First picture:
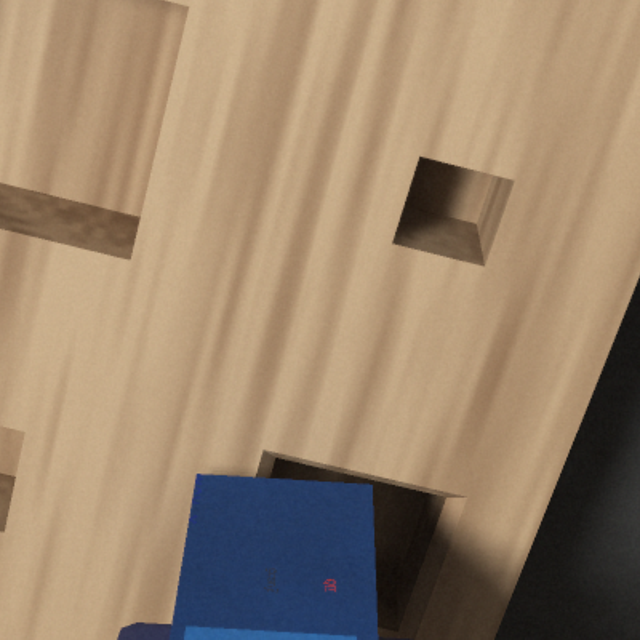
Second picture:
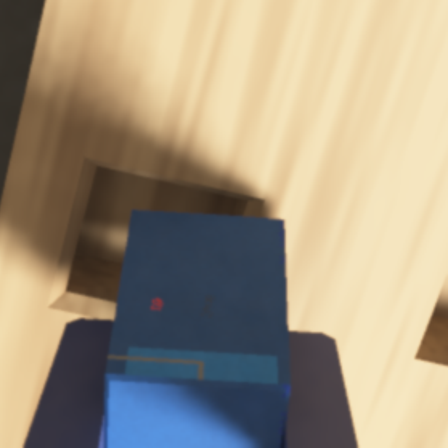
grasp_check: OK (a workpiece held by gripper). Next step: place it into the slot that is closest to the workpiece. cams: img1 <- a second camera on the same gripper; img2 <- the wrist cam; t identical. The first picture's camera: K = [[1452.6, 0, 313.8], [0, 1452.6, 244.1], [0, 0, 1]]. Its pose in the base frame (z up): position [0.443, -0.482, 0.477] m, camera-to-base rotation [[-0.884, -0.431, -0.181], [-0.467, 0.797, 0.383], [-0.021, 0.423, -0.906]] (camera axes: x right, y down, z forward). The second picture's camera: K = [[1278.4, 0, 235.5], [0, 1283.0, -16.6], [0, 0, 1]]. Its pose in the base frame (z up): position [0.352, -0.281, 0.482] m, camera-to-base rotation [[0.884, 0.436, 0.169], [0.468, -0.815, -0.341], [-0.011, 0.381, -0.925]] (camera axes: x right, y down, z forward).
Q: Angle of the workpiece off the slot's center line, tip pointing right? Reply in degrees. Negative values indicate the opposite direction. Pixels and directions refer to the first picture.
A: -0.3
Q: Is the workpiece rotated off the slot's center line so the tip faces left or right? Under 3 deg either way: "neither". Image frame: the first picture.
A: neither
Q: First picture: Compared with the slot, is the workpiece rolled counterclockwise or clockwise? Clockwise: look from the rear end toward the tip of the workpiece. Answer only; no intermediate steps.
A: Counterclockwise
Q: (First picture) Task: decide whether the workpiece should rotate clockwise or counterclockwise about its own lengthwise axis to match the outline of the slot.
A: Clockwise
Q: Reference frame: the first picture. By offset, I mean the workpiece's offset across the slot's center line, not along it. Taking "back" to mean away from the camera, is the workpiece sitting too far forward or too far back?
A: too far forward
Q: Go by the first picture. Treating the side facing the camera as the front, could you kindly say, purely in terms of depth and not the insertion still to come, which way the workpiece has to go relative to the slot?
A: Toward the back
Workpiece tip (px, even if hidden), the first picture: (280, 549)
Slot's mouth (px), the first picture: (338, 556)
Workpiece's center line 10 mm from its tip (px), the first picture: (276, 599)
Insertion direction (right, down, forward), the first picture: [0.02, -0.42, 0.91]
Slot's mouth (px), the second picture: (153, 254)
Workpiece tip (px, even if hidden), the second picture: (204, 275)
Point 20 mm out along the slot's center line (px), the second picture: (143, 343)
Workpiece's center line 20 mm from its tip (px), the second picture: (198, 369)
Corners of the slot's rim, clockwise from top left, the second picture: (95, 172), (247, 208), (209, 332), (63, 299)
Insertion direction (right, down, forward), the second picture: [0.01, -0.38, 0.92]
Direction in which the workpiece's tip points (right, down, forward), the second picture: [0.02, -0.40, 0.92]
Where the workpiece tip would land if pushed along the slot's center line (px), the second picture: (204, 268)
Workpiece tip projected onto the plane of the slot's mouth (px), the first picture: (280, 541)
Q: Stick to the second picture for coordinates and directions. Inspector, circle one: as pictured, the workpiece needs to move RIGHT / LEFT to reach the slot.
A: Left
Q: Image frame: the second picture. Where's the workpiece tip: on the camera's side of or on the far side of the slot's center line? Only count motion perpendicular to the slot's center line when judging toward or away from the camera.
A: Far side
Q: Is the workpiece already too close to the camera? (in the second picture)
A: No
